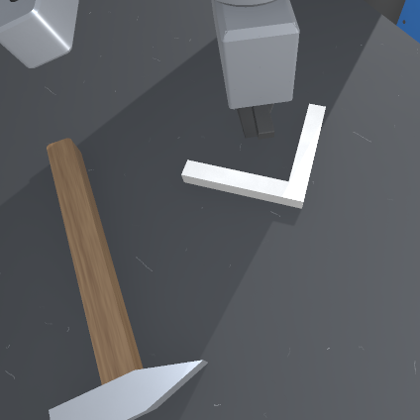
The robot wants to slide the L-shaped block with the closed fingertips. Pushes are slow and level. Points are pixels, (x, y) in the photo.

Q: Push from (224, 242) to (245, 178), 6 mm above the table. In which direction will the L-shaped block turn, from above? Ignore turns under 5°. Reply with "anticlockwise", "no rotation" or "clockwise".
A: clockwise
